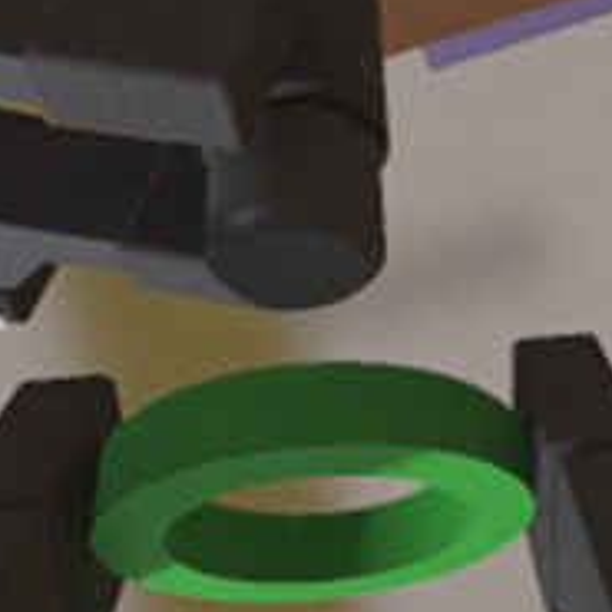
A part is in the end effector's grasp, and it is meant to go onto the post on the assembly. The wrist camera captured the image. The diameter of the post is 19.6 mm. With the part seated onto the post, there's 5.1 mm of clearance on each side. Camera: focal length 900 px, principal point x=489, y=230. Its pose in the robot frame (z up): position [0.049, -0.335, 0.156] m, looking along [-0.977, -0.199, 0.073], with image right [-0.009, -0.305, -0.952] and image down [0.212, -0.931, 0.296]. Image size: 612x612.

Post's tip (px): x=297, y=273
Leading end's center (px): x=321, y=460
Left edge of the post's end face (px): x=222, y=274
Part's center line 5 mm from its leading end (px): x=322, y=507
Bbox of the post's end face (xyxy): [222, 230, 369, 310]
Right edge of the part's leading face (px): x=518, y=449
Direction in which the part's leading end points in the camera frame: [-0.13, -0.79, 0.60]
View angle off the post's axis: 56°
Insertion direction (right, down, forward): [-0.12, -0.80, 0.58]
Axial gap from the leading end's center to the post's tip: 18 mm
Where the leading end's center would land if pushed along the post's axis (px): x=319, y=311
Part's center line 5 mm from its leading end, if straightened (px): x=322, y=507

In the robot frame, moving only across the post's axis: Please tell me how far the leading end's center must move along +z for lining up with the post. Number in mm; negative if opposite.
-1

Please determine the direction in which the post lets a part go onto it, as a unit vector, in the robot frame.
[-0.74, 0.67, -0.08]

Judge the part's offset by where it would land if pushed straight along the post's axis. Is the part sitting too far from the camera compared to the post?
Yes

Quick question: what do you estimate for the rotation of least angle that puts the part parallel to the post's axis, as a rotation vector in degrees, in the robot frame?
[0, 0, -1]

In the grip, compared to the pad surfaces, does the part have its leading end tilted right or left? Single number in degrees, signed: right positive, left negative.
0

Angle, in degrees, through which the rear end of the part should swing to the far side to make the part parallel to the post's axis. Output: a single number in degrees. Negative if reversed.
1
